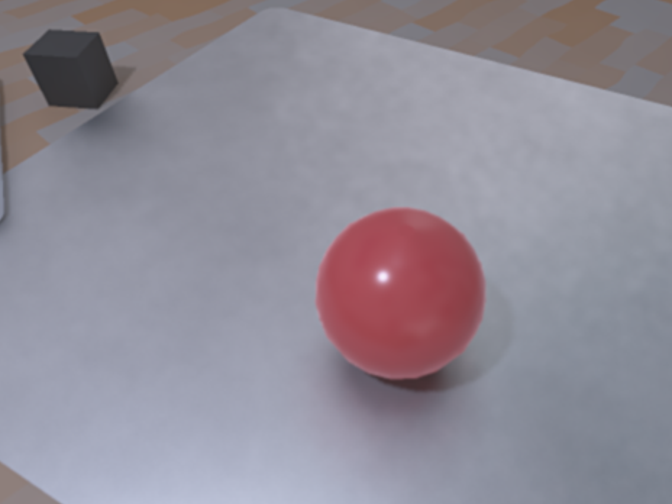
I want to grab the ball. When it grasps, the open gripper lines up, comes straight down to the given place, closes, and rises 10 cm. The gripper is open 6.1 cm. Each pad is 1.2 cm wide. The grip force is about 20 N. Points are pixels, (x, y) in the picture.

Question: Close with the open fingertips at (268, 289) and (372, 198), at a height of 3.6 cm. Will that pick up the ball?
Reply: No.
